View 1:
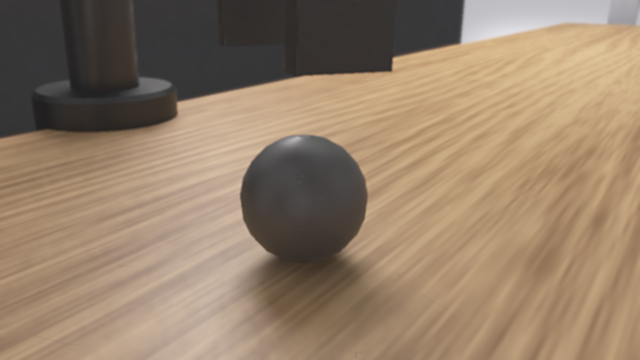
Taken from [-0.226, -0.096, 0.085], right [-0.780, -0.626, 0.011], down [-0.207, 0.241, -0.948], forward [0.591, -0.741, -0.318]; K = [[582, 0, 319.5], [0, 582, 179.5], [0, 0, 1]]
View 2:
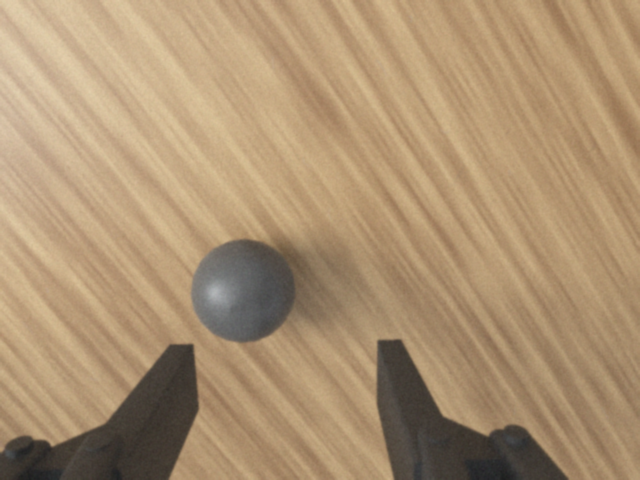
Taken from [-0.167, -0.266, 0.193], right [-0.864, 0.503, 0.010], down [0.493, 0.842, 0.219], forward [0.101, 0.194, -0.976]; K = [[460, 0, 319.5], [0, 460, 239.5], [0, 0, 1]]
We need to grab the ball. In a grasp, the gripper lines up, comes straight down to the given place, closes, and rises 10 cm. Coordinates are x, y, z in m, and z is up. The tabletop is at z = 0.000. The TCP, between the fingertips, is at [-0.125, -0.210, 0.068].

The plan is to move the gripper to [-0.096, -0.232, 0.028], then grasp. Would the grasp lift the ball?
No.

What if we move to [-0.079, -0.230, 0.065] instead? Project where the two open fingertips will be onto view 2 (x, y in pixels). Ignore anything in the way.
[37, 390] and [213, 386]

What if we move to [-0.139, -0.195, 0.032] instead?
[274, 342] and [417, 339]
